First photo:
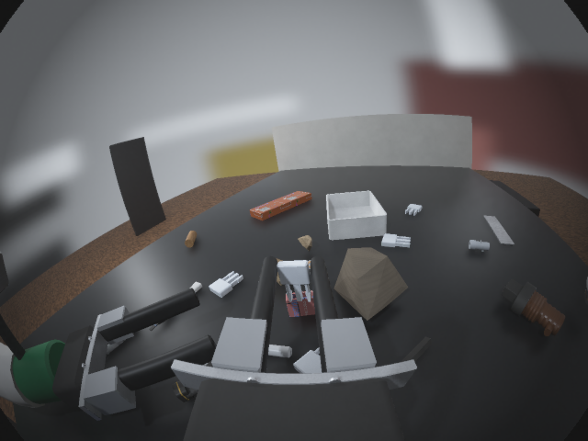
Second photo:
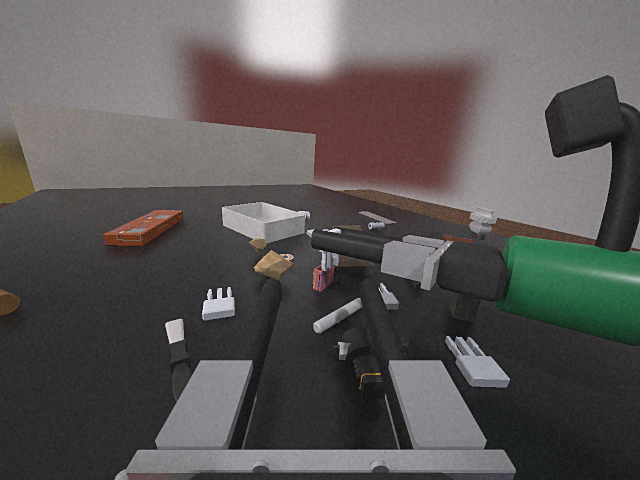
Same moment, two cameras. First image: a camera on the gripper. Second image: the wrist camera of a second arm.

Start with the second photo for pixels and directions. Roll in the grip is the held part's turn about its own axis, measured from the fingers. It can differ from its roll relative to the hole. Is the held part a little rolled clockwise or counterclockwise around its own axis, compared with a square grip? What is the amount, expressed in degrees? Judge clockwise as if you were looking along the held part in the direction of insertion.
13° clockwise

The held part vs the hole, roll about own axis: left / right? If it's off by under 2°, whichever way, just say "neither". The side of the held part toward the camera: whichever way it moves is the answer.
Left

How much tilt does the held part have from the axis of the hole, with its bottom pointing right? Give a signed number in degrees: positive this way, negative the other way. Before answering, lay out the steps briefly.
Bottom at [330, 267]
30 mm back along its center line: [330, 241]
If it were straight, that would be at [332, 241]
The difference has a component of 1.8 px left
At about 0.97 px/mm, that's 1.8 / 0.97 = 1.9 mm
Its rear end leans asin(1.9 / 30) = 4° that way, so its bottom points right
Final answer: 4

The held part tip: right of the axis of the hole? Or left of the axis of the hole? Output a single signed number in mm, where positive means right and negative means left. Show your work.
Bottom at [330, 267], hole at [324, 266]
Gap along the axis ≈ 0.7 mm
Pushed straight in, it lands at [330, 267]
Its miss has a component of 5.5 px right
Scale that way ≈ 0.93 px/mm
Offset = 5.5 / 0.93 = 5.9 mm
Final answer: 5.9
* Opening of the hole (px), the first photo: [299, 295]
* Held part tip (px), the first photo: [300, 299]
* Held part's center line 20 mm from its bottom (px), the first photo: [296, 282]
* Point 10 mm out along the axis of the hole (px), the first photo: [298, 287]
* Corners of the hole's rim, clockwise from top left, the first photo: [287, 294], [311, 291], [312, 296], [287, 299]
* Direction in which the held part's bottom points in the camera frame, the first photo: [0.19, 0.92, 0.34]
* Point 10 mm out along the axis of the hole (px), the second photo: [325, 257]
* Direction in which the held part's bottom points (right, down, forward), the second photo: [0.00, 0.94, 0.33]
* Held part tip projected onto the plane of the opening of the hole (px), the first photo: [300, 300]

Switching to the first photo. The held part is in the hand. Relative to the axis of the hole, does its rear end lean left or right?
Left
